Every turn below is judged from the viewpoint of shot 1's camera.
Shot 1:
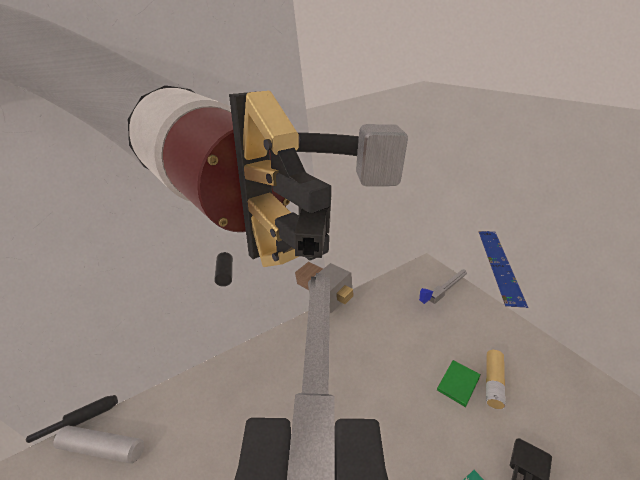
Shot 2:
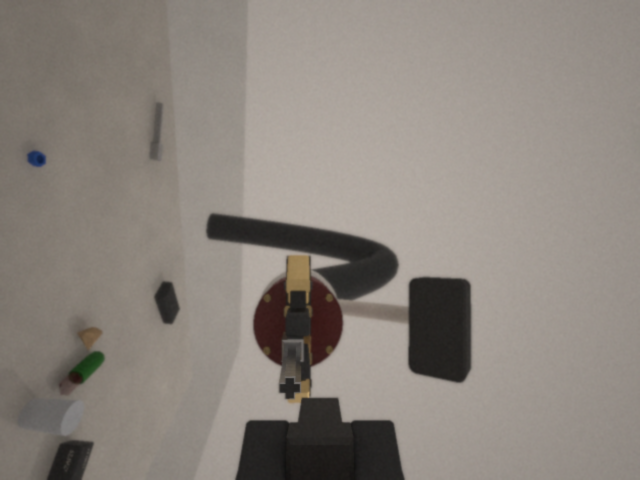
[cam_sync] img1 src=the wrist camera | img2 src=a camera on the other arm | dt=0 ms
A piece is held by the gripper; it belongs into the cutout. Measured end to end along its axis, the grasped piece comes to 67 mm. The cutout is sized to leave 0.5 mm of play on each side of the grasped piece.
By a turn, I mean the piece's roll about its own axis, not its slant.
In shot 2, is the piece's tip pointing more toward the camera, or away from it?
Toward
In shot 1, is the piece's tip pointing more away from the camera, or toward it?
Away
